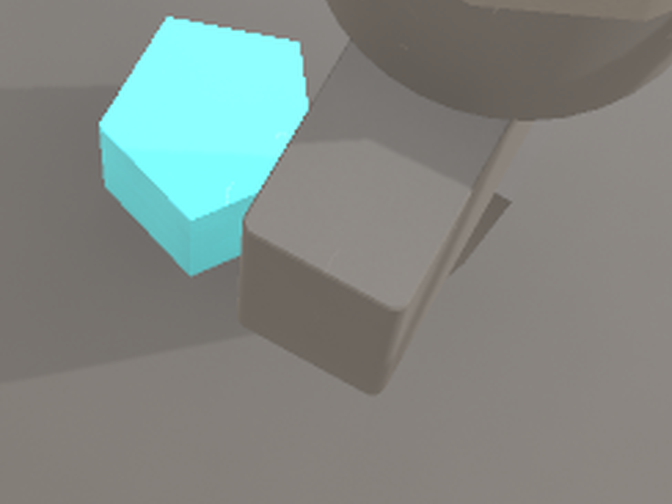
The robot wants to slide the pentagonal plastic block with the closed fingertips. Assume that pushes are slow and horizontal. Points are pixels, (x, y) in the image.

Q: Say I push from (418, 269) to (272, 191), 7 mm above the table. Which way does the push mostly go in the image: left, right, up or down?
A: left

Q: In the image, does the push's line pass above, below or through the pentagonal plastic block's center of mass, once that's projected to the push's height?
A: Through it

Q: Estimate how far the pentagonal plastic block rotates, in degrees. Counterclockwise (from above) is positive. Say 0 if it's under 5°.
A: 0
